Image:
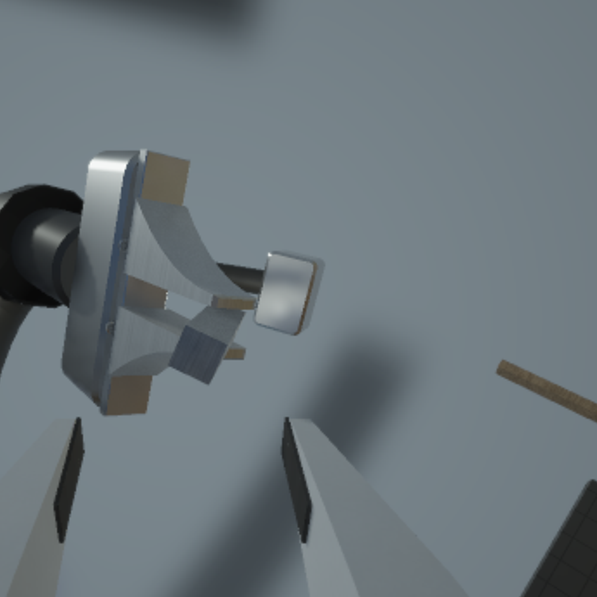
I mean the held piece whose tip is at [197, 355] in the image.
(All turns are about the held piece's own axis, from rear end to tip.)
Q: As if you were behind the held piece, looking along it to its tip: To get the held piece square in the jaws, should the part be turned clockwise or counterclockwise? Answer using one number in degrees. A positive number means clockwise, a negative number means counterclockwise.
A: 13
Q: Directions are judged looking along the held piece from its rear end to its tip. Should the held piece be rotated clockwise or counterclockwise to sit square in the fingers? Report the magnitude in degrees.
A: Clockwise, 13°
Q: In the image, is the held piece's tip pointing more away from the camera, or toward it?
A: Toward
